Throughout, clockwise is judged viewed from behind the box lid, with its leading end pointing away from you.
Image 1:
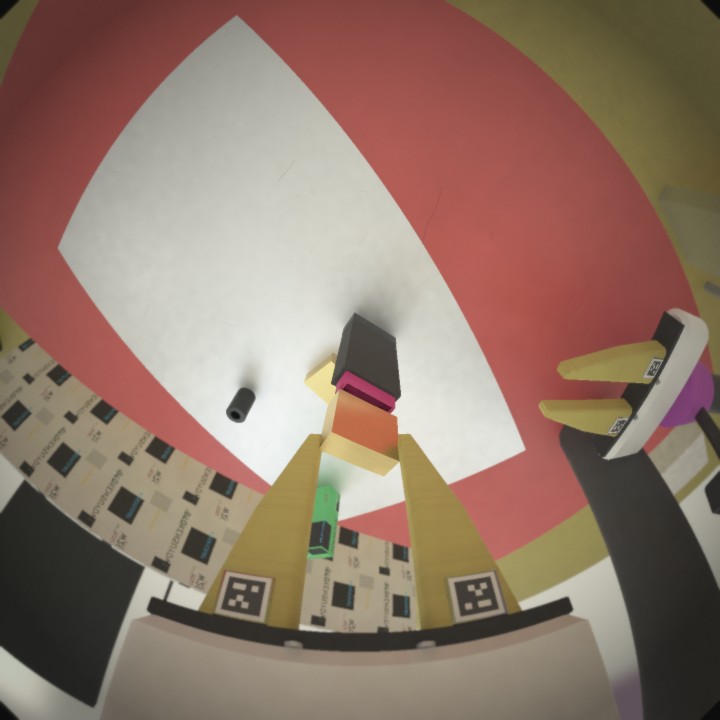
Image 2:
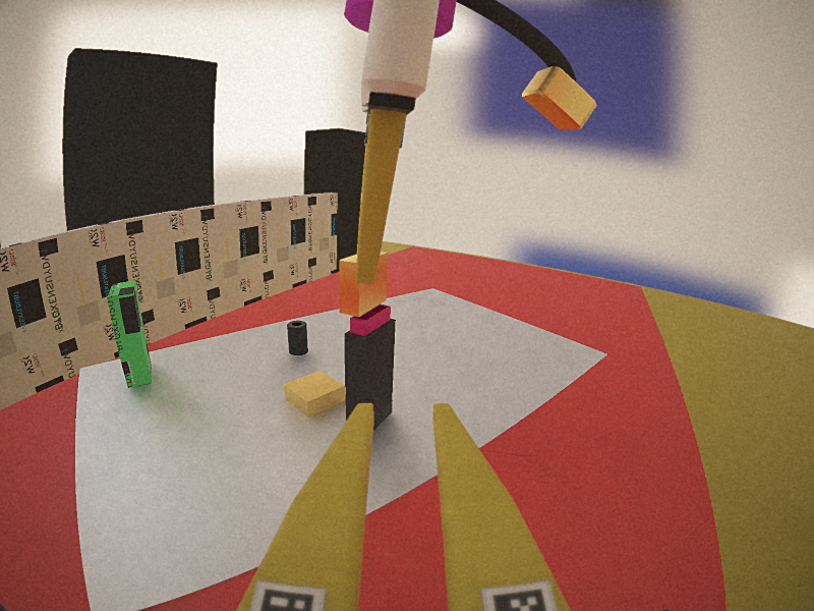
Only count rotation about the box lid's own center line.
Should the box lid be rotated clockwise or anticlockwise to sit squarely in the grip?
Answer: anticlockwise
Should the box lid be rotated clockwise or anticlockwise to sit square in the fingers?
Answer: anticlockwise
